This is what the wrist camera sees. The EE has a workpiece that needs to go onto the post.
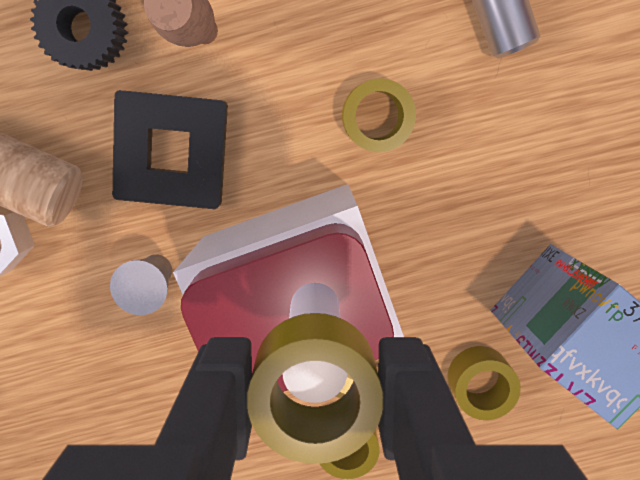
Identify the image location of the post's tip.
(314, 373)
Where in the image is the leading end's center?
(315, 369)
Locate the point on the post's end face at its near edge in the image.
(314, 342)
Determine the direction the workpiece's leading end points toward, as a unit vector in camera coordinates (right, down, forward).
[0.00, -0.22, 0.98]
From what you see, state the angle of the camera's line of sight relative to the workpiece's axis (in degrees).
25°
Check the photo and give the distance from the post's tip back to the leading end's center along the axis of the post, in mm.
1 mm
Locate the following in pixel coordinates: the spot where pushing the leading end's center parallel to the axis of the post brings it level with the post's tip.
(315, 367)
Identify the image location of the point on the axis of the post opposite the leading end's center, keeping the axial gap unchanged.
(314, 375)
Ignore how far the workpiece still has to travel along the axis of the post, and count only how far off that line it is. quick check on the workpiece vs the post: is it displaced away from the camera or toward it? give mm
toward the camera, 2 mm
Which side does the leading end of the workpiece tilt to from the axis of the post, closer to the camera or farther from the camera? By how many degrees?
0°
